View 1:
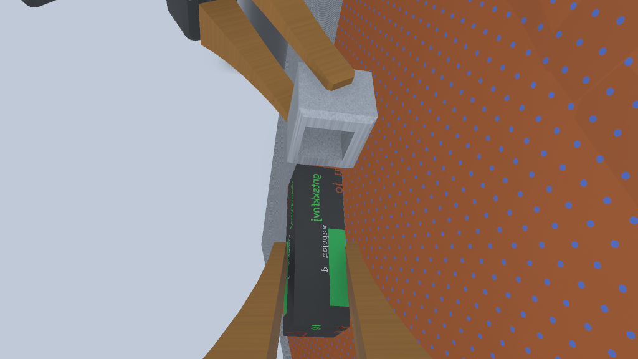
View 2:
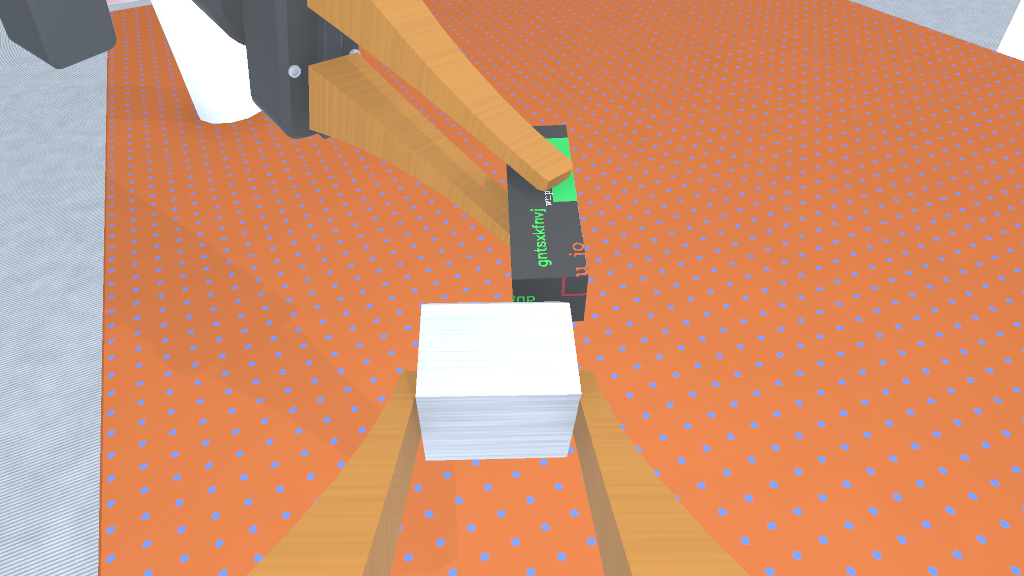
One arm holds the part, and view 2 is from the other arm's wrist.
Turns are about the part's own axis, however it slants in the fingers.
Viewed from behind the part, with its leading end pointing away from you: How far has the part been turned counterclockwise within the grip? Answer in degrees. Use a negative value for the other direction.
-15
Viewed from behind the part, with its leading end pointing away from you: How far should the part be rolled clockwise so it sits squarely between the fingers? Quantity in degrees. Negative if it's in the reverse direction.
-15
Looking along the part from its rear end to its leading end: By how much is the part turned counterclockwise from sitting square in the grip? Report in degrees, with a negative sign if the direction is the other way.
-15
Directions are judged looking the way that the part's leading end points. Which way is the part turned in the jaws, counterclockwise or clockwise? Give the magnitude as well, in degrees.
Clockwise, 15°
